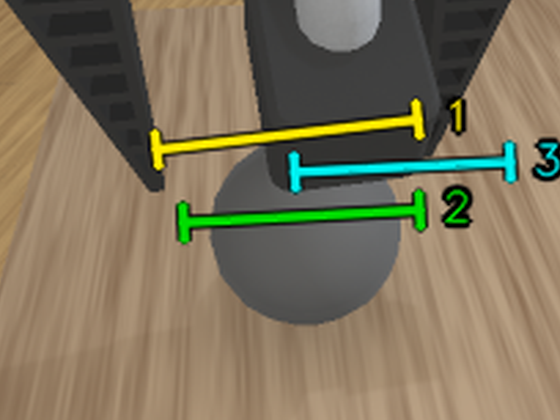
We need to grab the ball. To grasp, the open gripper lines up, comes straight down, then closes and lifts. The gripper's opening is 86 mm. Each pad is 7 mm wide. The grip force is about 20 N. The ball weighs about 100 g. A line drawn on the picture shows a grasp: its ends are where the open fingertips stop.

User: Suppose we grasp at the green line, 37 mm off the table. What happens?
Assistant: It's held firmly, and lifts cleanly.
